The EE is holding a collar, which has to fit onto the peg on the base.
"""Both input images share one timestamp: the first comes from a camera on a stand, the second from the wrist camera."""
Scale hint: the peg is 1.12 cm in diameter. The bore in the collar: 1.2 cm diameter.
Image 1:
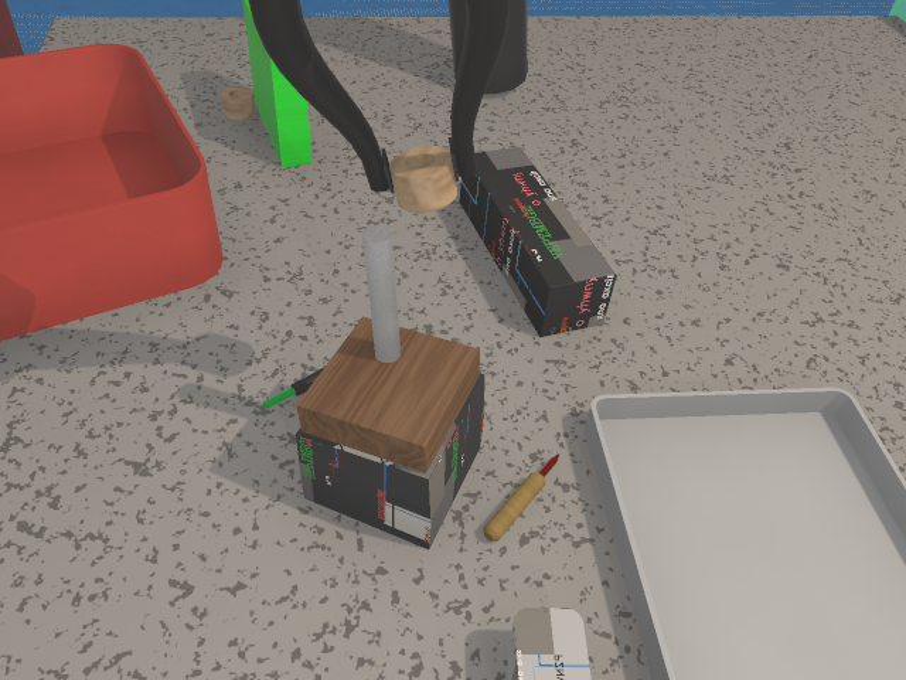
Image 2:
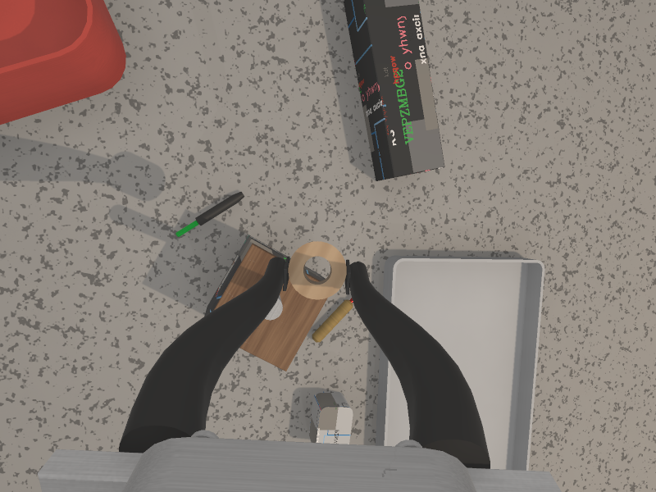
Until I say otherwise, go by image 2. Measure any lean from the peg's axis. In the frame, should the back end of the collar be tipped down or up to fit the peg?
down

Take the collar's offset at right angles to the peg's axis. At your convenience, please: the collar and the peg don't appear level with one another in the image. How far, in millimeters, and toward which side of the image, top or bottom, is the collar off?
Toward the top, 18.2 mm

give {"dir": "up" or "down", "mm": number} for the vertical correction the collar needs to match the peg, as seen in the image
{"dir": "down", "mm": 18.2}

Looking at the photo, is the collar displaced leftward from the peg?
No

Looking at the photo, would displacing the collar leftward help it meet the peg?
Yes

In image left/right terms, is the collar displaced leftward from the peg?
No

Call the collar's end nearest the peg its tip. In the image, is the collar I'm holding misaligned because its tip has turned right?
Yes
